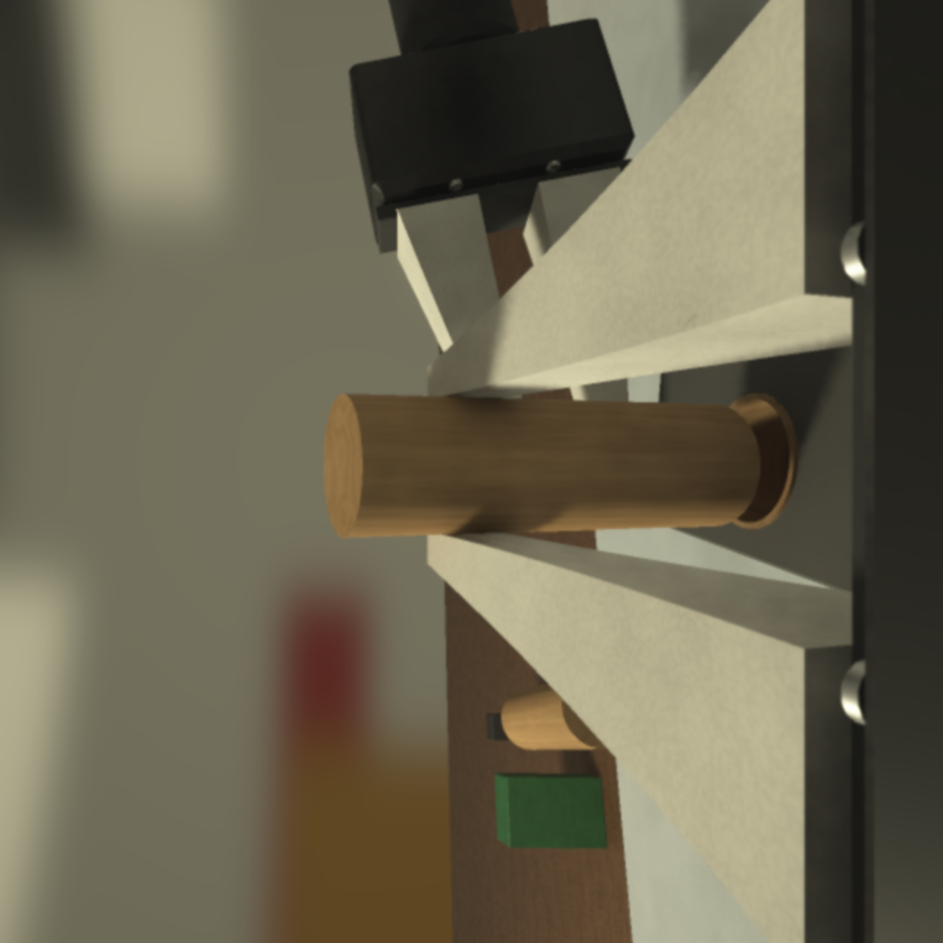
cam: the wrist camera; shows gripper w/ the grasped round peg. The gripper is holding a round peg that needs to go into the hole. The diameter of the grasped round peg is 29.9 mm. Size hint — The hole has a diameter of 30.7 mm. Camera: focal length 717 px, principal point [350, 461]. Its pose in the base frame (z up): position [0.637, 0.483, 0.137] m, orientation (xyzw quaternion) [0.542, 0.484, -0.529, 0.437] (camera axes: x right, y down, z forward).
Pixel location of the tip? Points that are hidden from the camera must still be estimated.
[710, 465]
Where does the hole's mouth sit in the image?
[748, 460]
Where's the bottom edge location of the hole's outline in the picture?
[745, 522]
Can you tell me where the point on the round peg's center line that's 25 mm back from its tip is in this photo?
[622, 465]
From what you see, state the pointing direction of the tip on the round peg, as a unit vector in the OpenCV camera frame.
[0.96, 0.00, 0.28]
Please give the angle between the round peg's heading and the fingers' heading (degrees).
90
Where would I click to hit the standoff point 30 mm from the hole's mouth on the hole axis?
[630, 456]
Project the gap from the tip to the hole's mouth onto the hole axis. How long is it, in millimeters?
10.6 mm
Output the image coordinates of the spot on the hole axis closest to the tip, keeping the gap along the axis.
[706, 459]
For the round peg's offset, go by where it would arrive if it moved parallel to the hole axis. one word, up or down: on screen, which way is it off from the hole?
down
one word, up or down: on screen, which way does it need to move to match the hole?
up
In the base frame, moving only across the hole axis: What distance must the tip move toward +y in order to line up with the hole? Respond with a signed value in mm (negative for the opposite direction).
-1.3
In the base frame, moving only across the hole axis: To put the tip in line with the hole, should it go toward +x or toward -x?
-x
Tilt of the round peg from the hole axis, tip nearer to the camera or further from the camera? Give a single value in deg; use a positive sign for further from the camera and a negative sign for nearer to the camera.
13
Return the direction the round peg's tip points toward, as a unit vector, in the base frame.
[-0.07, -0.22, -0.97]
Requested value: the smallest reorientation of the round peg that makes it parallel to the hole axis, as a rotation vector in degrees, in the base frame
[13, -4, 0]
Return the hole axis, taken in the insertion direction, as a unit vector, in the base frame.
[0.00, 0.00, -1.00]
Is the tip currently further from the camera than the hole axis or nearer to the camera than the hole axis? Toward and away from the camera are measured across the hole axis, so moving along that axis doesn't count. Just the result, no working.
Nearer
